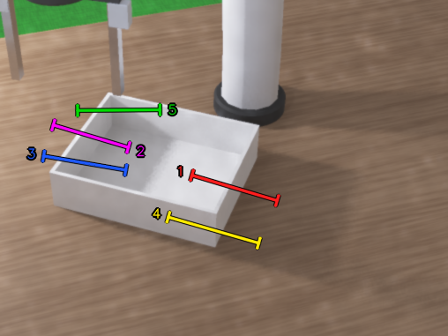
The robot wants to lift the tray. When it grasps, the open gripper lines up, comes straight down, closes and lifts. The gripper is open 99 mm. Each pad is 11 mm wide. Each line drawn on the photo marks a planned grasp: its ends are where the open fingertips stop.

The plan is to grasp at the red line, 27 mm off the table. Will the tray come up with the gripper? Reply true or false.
true
